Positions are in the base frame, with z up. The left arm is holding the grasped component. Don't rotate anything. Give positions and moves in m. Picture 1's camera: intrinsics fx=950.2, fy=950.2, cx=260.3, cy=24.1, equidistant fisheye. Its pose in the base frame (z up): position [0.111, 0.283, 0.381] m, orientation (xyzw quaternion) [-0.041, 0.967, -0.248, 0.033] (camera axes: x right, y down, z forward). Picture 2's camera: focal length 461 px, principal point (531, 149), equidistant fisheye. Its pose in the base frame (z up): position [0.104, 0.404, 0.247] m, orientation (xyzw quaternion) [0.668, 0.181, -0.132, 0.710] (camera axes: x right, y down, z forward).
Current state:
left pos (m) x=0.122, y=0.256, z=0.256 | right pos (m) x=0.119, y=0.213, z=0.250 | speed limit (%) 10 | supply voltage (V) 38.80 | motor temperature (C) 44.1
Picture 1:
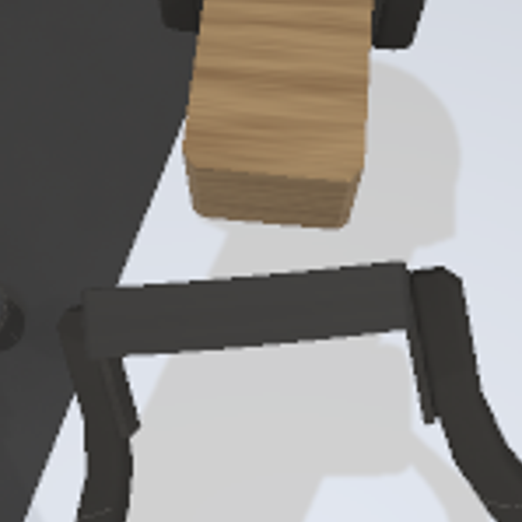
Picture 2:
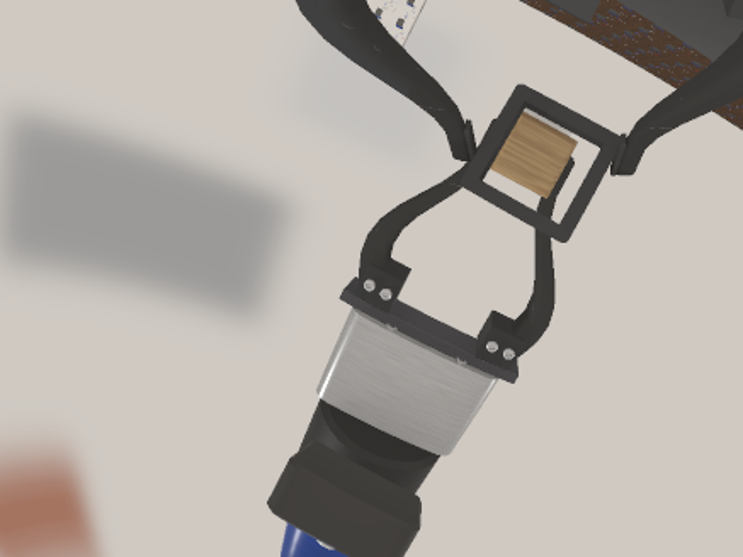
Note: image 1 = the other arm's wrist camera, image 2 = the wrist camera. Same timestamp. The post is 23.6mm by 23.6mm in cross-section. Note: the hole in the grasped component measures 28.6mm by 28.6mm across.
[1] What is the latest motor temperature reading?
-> 44.1 C
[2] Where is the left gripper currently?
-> x=0.122, y=0.256, z=0.256
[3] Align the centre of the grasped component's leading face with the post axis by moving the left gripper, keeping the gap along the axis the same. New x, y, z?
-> x=0.120, y=0.256, z=0.255
